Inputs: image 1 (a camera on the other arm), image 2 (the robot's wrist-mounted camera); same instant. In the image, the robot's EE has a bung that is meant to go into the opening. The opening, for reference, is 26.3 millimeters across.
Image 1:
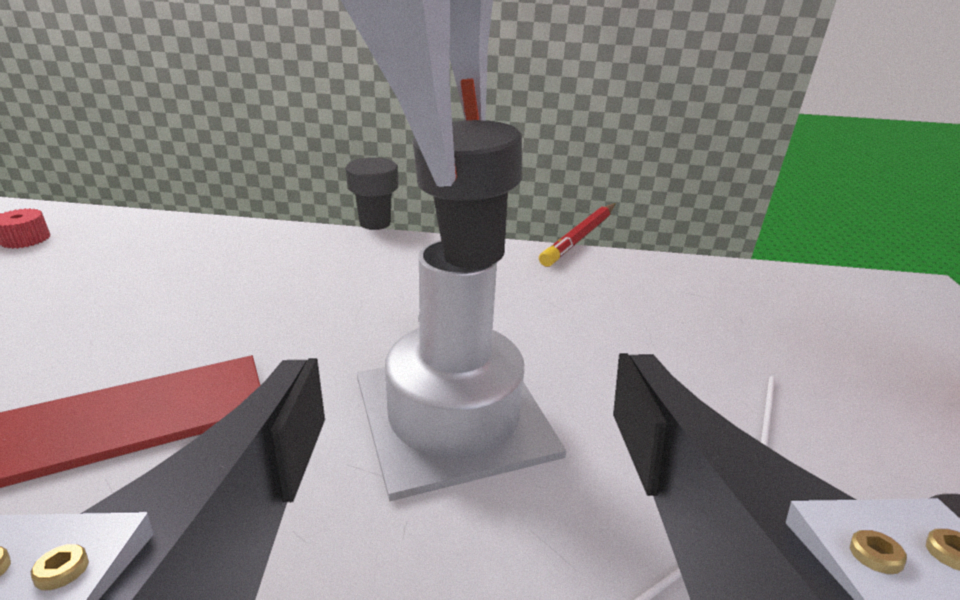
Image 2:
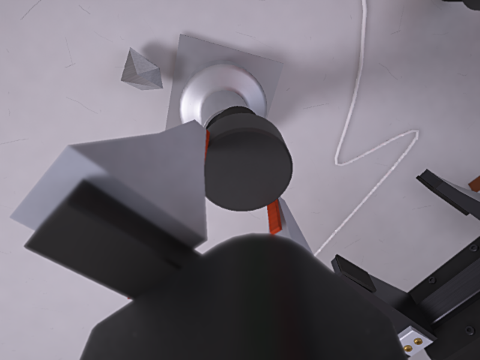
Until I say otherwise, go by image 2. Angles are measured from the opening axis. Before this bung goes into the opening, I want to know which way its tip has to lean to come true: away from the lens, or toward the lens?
Away from the lens

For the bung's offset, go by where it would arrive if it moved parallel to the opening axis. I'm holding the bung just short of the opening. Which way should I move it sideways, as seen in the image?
Left.

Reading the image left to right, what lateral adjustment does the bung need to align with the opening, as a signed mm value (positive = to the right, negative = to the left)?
-4.6 mm

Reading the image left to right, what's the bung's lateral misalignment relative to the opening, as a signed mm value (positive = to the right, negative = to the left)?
+4.6 mm

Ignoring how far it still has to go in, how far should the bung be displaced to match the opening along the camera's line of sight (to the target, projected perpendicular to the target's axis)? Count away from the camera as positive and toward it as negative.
+3.6 mm

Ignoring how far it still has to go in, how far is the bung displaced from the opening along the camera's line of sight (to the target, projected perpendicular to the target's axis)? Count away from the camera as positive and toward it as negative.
-3.6 mm

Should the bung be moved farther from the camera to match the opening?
Yes

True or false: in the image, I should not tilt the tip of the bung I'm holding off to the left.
False
